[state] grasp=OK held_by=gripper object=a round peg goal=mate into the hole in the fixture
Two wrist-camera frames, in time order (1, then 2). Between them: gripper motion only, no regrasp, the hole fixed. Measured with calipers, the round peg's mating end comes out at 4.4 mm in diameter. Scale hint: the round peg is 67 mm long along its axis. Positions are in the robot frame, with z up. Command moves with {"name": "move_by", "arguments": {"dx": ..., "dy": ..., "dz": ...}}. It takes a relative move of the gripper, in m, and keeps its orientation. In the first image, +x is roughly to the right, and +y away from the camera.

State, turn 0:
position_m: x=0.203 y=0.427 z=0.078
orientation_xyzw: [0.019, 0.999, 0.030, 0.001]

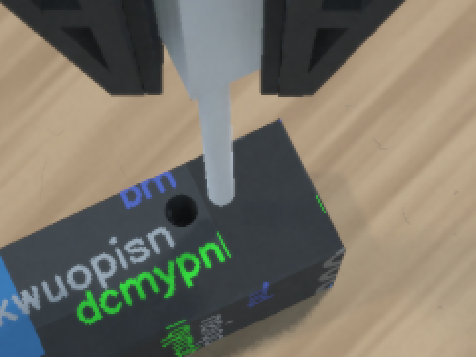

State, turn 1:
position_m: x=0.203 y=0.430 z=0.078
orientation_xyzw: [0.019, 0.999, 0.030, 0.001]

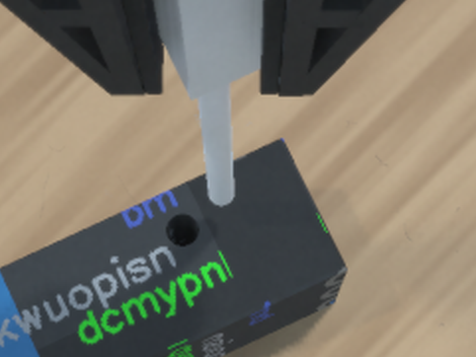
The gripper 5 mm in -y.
{"name": "move_by", "arguments": {"dx": 0.000, "dy": -0.005, "dz": 0.000}}
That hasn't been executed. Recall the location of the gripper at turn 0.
x=0.203 y=0.427 z=0.078
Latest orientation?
[0.019, 0.999, 0.030, 0.001]
